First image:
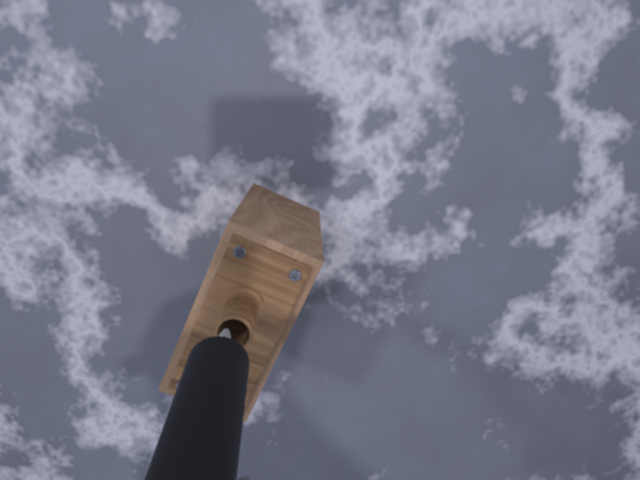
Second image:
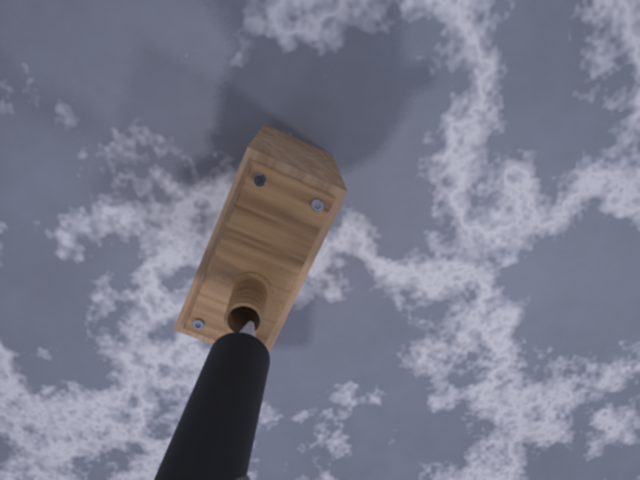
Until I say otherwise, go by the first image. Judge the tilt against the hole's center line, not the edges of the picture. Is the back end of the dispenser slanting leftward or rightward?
It slants rightward.
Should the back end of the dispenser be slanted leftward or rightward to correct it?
It should be slanted leftward.
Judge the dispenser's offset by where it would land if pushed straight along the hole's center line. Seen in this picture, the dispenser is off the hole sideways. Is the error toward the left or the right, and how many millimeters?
Toward the left, 2.9 mm
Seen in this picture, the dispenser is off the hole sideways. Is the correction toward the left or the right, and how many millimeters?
Toward the right, 2.9 mm
